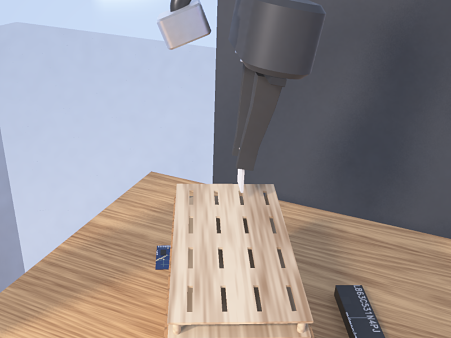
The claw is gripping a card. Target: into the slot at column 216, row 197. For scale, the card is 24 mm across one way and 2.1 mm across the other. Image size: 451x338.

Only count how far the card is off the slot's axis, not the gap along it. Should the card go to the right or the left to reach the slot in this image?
The left
